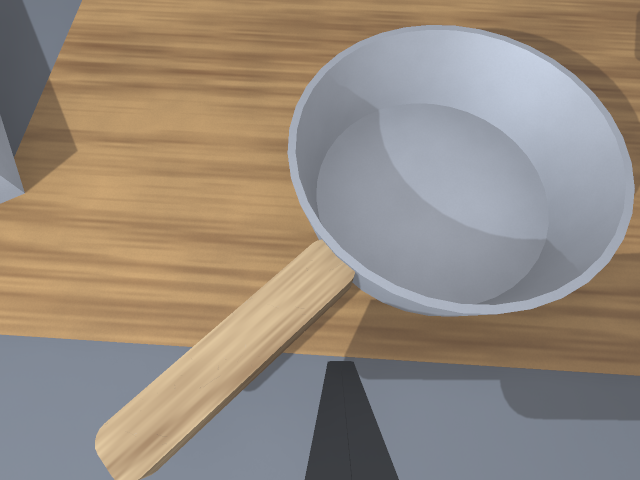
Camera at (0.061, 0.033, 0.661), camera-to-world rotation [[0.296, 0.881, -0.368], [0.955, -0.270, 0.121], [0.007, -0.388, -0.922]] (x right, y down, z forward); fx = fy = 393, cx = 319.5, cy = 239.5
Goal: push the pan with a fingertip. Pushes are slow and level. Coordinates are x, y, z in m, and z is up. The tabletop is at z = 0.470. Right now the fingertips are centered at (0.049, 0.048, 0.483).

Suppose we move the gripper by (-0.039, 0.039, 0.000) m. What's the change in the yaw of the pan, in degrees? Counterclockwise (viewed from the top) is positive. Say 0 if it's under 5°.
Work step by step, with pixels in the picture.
The push goes from (340, 364) to (392, 259).
In the picture, it goes mostly up.
The center of mass is at (428, 190).
The push's line passes through the center of mass.
Pushing up, through the center of mass, slides it with almost no turn.
Answer: 0

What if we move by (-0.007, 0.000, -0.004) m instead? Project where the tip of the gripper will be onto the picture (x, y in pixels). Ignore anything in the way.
(334, 350)

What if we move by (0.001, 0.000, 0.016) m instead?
(343, 362)

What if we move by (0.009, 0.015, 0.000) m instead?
(380, 374)

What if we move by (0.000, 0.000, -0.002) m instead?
(340, 365)

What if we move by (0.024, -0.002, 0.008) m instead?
(356, 426)
